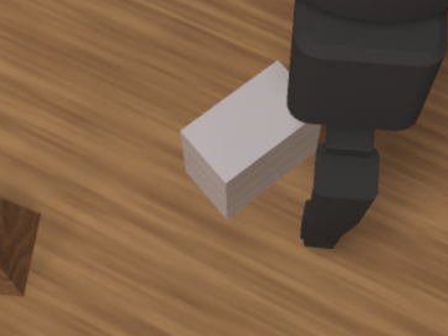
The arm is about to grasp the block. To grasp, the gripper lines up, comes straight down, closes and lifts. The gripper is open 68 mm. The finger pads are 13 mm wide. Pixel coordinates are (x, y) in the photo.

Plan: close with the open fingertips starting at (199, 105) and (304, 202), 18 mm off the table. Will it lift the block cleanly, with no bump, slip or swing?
Yes.
